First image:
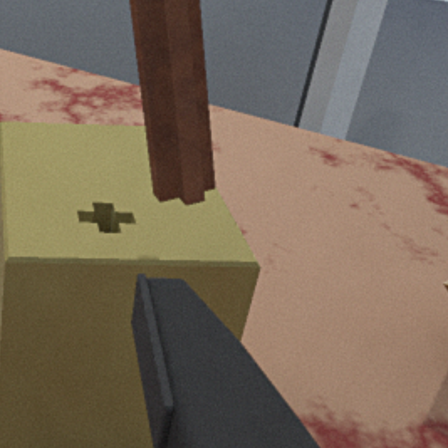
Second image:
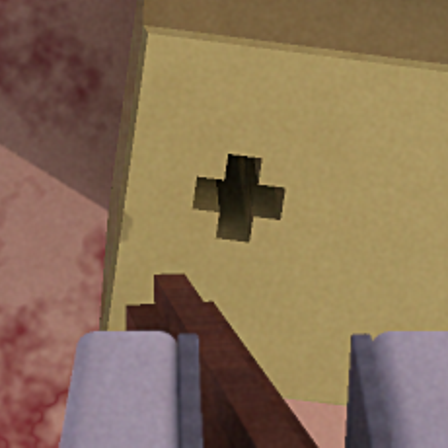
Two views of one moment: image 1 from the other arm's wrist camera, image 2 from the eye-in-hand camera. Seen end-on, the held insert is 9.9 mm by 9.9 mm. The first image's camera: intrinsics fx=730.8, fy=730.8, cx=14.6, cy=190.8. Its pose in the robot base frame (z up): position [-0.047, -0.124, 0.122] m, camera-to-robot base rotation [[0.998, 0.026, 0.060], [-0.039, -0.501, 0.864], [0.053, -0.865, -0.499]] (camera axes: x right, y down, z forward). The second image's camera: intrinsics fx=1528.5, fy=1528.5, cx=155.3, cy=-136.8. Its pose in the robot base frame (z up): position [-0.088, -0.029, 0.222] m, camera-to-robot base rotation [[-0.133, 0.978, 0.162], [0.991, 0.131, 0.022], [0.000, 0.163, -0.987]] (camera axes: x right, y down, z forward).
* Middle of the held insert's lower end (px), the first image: [184, 192]
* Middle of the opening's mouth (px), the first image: [106, 217]
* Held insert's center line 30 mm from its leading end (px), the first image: [166, 19]
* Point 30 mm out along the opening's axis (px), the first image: [127, 62]
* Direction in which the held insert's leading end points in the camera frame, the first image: [0.19, 0.89, 0.42]
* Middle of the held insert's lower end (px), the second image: [169, 318]
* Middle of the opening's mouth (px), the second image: [238, 198]
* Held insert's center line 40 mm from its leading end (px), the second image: [230, 425]
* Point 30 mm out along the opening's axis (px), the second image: [255, 314]
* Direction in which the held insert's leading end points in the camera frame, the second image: [-0.12, 0.06, 0.99]
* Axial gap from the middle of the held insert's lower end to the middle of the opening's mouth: 9.6 mm
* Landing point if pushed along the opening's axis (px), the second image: [168, 281]
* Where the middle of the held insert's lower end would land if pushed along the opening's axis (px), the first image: [175, 239]
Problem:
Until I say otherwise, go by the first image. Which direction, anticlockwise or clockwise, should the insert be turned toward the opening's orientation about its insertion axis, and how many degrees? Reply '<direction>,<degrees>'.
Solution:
clockwise,8
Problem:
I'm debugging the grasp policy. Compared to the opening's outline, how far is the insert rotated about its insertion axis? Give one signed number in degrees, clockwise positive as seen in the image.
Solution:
-8°
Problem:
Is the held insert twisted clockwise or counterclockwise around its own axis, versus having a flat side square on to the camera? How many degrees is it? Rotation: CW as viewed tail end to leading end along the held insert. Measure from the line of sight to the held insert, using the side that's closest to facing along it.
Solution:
Counterclockwise, 19°
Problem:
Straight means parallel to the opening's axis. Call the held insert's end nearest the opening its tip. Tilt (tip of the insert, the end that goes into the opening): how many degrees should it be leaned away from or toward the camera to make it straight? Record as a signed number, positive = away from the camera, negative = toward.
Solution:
2°
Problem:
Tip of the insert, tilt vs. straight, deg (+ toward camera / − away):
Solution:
2°
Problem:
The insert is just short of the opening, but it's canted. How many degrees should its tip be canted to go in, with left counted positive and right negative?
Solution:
+15°
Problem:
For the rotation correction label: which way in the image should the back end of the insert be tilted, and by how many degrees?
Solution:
Right, 15°
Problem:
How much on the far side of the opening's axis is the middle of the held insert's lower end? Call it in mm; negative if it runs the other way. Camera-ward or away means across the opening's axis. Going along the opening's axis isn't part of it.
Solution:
-3.5
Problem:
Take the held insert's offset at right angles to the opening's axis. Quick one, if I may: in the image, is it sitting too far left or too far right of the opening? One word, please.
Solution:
right
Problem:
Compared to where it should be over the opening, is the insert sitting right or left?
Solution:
right
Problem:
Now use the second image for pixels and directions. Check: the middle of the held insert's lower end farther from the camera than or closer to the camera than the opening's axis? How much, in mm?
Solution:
Farther, 9.7 mm
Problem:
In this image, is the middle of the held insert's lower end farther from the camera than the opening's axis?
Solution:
Yes
